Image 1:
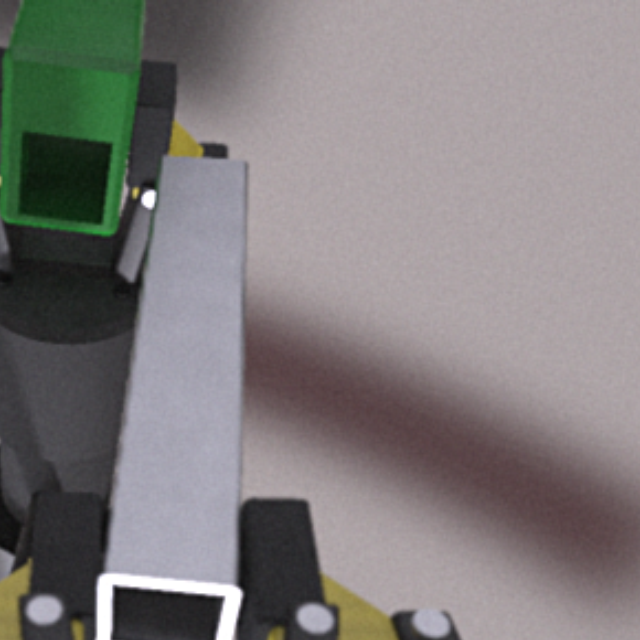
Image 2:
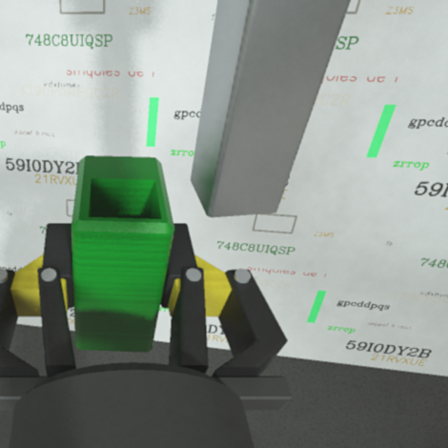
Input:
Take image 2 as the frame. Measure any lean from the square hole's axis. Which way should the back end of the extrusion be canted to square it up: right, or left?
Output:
It should be canted right.

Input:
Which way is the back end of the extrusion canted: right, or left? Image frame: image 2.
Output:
It's canted left.

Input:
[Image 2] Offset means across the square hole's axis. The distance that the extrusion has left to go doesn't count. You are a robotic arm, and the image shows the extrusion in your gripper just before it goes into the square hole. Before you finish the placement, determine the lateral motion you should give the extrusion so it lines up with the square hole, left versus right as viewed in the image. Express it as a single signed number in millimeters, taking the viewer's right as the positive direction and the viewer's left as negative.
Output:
-30.7 mm

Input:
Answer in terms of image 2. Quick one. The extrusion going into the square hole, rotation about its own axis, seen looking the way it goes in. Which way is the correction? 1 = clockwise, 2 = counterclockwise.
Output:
1

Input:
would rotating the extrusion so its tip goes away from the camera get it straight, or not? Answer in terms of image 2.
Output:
no

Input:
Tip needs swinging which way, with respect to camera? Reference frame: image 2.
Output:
Toward the camera.

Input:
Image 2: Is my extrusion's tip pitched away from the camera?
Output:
Yes.
